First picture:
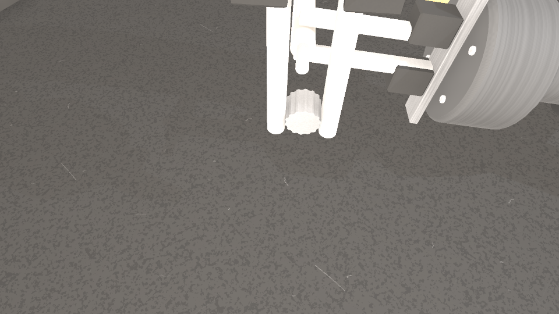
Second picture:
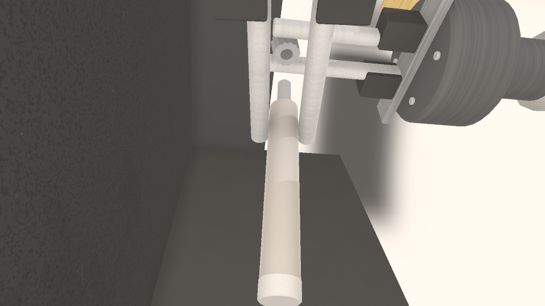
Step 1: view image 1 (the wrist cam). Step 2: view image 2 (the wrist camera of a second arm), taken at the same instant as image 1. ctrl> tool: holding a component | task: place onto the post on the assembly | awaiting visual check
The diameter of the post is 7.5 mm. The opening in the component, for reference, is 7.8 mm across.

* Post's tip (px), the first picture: [302, 68]
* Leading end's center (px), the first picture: [303, 101]
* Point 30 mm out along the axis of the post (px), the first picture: [301, 104]
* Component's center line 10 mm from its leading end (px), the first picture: [303, 117]
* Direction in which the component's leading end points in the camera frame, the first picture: [0.06, -0.83, 0.55]
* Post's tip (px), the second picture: [284, 84]
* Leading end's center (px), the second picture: [286, 54]
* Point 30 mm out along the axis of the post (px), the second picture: [285, 54]
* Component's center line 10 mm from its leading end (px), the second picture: [284, 45]
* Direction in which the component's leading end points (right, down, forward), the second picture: [0.09, 0.78, -0.62]
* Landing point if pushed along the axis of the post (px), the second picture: [286, 83]
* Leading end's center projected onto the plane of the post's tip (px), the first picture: [304, 67]

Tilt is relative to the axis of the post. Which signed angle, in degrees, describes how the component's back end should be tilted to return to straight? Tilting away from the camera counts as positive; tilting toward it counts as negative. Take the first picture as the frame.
-7°

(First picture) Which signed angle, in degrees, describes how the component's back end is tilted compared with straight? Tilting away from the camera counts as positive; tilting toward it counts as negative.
+7°

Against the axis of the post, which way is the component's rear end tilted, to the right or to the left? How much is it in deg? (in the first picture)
0°

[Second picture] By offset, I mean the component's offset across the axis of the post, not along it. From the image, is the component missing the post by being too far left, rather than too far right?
No
